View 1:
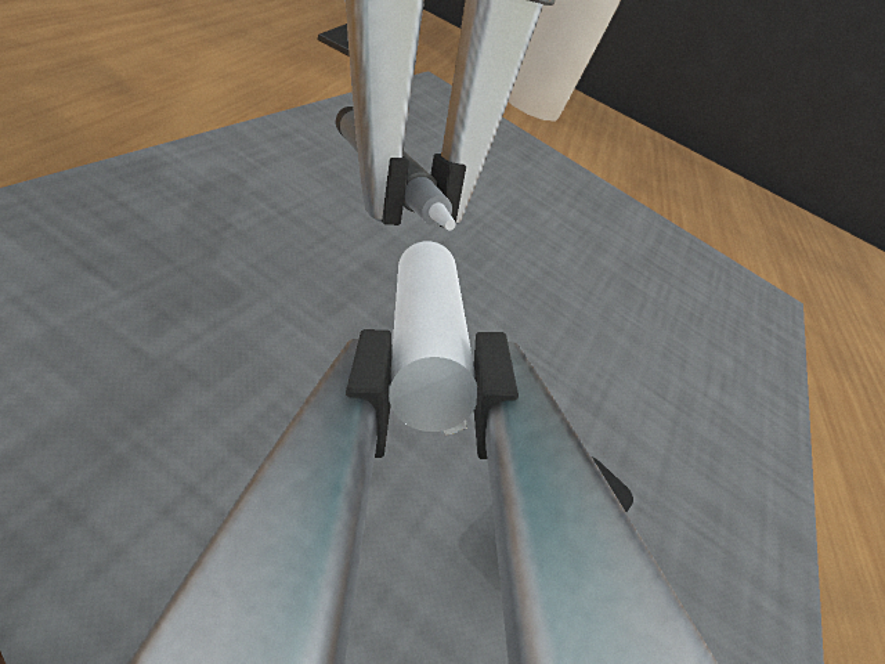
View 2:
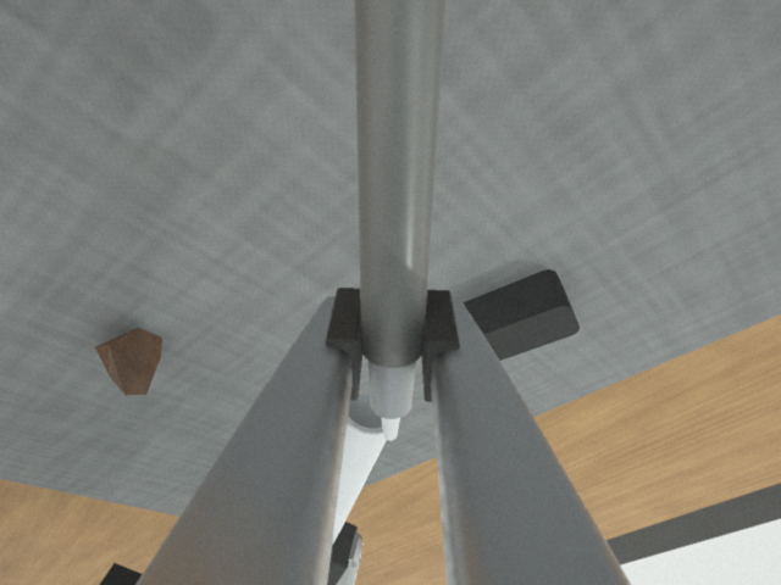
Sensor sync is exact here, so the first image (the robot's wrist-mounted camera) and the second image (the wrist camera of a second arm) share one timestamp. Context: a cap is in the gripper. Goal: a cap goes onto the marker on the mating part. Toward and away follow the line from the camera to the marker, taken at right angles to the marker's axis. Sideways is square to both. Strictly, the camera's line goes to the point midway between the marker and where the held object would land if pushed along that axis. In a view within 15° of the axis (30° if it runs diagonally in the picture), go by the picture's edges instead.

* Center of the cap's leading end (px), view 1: (427, 268)
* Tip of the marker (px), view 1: (450, 224)
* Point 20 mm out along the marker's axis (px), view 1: (483, 258)
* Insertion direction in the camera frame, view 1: [-0.36, -0.53, 0.77]
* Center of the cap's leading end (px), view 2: (366, 410)
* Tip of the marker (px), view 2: (390, 435)
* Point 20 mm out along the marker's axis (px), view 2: (389, 493)
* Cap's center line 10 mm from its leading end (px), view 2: (353, 439)
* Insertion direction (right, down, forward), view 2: [0.02, -0.84, -0.54]
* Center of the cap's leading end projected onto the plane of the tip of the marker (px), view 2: (366, 399)
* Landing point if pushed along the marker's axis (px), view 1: (422, 262)
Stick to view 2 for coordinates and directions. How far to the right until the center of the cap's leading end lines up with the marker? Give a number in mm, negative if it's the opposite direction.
5.4
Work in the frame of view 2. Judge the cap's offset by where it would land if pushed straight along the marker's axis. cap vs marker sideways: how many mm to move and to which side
5.4 mm, right
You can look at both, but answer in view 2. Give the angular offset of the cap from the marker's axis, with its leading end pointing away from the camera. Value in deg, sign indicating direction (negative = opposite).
3
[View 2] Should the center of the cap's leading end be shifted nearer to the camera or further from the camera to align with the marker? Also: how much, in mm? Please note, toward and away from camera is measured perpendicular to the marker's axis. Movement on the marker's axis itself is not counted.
Nearer, 10.7 mm
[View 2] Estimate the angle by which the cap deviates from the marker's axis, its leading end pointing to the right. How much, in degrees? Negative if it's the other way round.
20
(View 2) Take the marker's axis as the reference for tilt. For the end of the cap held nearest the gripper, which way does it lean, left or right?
left
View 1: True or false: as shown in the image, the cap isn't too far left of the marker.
False
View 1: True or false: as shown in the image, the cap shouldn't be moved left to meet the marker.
True
